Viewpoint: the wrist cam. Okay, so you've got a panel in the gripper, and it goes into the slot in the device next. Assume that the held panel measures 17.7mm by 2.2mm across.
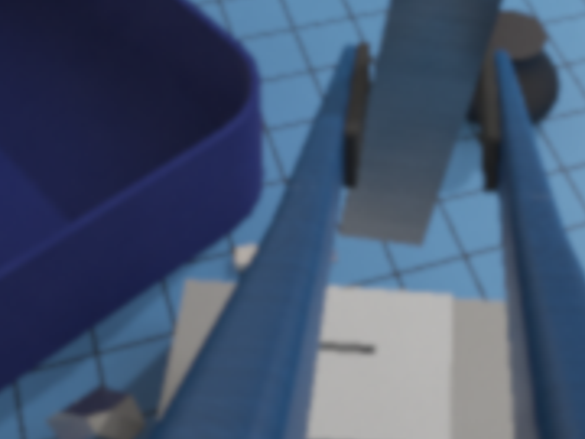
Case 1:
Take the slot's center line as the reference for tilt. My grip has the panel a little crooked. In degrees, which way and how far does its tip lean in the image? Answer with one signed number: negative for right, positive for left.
6°
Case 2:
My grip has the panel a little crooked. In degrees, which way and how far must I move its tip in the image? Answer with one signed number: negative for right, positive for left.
-6°
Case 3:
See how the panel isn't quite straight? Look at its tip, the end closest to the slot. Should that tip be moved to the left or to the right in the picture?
Right
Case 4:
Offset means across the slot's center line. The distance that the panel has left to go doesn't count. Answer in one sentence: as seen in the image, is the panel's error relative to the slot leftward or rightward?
Its error is rightward.
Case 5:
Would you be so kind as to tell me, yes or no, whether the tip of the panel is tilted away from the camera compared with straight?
Yes
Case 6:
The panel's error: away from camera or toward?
Away from the camera.
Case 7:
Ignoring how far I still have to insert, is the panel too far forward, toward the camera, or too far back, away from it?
It's too far back.
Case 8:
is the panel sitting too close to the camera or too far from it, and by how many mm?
too far from the camera, 2 mm
